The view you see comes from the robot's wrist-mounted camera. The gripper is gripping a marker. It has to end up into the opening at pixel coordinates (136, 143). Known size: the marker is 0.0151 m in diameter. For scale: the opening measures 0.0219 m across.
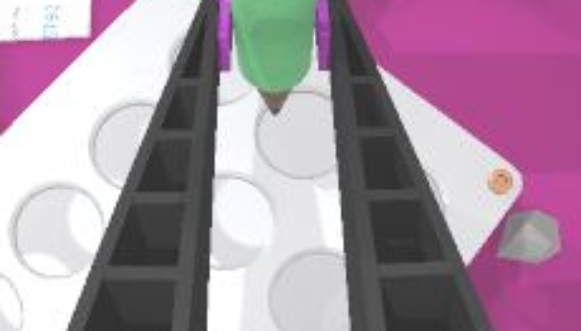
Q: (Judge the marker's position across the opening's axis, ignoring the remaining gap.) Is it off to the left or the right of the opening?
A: right
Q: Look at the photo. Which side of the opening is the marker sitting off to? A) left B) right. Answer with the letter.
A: B
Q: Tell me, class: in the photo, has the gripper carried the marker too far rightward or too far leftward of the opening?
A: It has carried it too far rightward.
